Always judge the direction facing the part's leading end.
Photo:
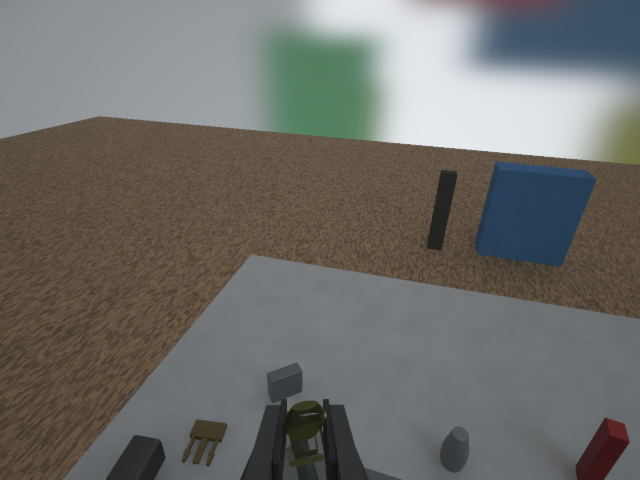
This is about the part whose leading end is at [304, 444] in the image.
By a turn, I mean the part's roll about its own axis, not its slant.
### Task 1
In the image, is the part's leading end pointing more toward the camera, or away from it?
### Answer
away
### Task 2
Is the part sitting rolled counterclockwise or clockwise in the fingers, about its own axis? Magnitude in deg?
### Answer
clockwise, 10°
